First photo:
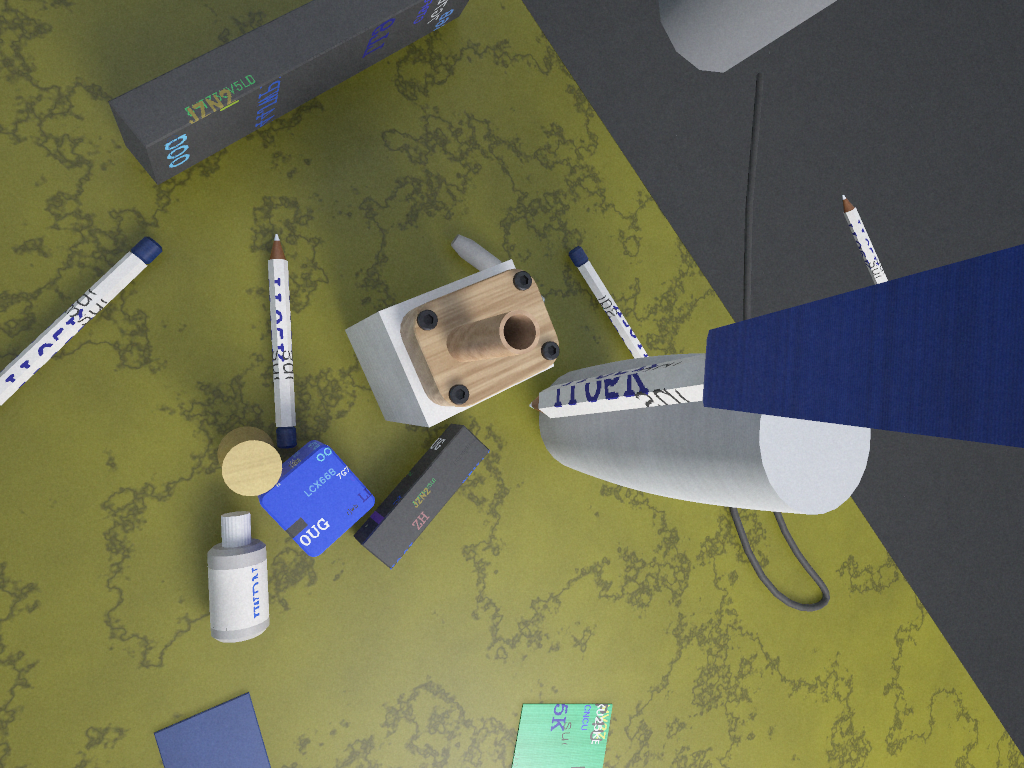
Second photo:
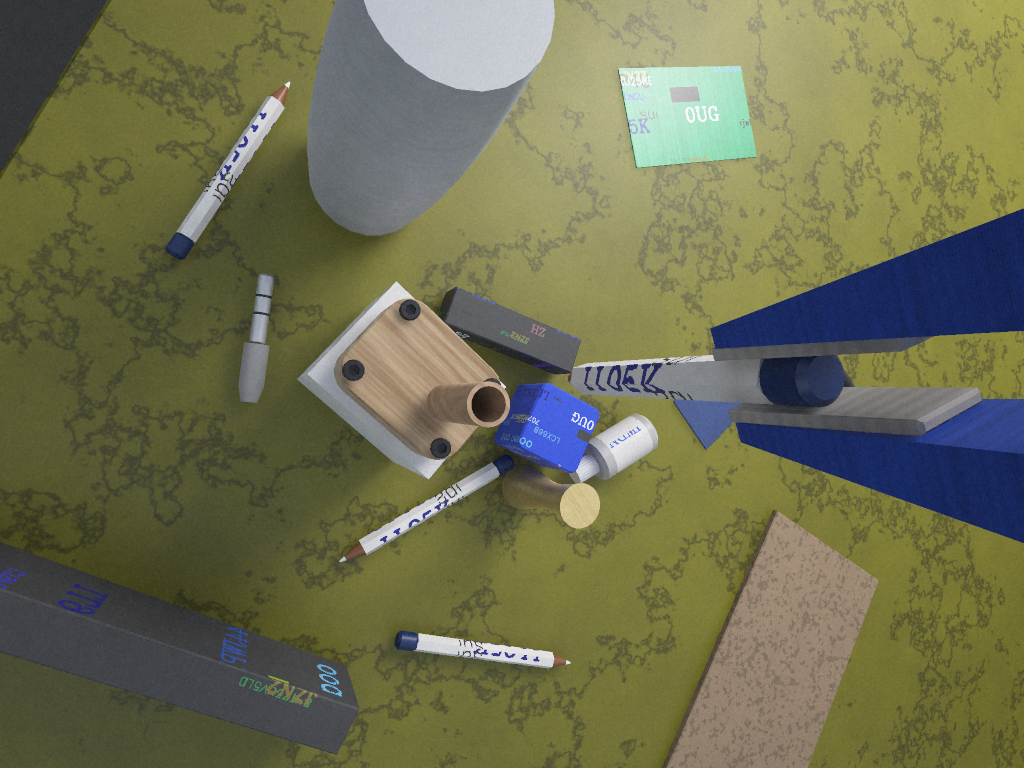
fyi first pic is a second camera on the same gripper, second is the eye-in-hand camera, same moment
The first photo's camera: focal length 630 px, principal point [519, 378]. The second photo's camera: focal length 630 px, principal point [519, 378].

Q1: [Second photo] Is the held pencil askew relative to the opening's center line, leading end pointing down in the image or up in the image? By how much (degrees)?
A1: 1° up
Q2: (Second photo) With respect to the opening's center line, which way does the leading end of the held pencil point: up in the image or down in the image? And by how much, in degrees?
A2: 1° up
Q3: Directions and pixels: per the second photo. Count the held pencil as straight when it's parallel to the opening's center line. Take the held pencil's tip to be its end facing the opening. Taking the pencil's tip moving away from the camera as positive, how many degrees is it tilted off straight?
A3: 5°
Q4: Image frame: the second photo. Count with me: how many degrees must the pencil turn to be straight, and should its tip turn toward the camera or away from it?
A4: 5 degrees, toward the camera.
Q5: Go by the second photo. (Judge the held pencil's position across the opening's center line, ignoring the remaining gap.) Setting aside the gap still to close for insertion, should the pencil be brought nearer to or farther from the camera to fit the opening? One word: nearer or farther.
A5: nearer
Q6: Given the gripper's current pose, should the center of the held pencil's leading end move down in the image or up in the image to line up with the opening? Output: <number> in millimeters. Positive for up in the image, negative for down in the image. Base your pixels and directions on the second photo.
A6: -6
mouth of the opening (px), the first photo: [519, 331]
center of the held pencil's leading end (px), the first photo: [530, 405]
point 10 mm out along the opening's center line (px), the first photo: [536, 328]
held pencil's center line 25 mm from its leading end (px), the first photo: [580, 397]
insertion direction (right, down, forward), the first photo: [-0.42, 0.02, 0.91]
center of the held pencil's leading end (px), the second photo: [567, 378]
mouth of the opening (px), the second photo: [488, 404]
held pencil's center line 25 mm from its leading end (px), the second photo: [607, 378]
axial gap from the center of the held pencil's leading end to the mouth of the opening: 10 mm
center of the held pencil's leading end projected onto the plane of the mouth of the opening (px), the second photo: [552, 379]
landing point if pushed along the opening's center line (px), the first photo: [515, 404]
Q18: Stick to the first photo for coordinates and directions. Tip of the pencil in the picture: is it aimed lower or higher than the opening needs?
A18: lower
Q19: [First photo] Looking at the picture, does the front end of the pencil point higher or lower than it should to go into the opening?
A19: lower
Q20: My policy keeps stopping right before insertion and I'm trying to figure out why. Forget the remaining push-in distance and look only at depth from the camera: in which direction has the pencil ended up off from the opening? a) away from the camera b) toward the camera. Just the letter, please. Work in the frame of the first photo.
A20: b
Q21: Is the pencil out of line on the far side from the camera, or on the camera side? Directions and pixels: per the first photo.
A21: On the camera side, 3 mm.
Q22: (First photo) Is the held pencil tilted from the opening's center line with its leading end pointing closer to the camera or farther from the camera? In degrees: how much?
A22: 1° closer
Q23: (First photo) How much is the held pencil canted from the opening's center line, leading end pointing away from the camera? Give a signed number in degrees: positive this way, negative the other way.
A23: -1
